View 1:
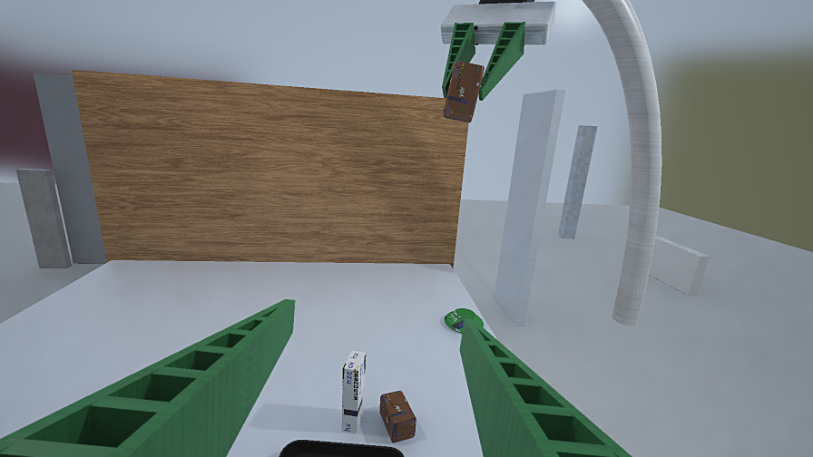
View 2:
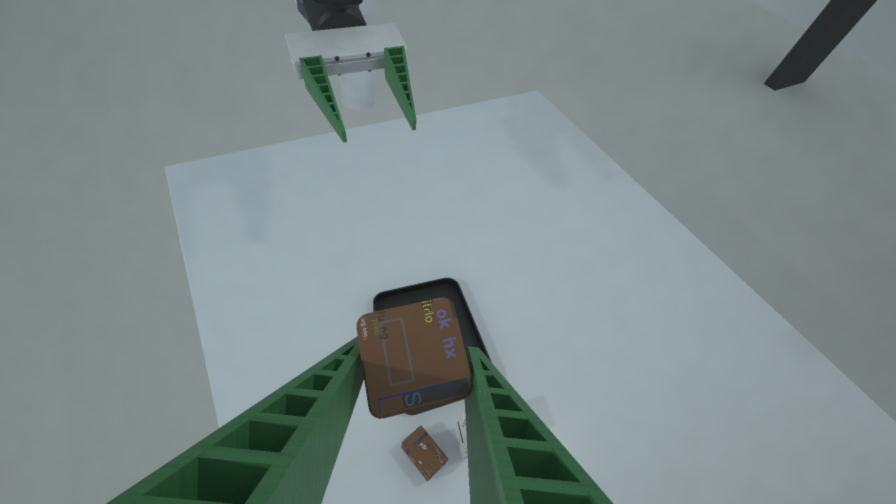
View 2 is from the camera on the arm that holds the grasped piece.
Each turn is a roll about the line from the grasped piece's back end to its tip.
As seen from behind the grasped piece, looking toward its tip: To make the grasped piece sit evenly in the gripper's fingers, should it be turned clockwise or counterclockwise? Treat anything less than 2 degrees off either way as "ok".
clockwise
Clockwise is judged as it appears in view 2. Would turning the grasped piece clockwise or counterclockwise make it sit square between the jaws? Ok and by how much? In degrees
clockwise, 18.6 degrees
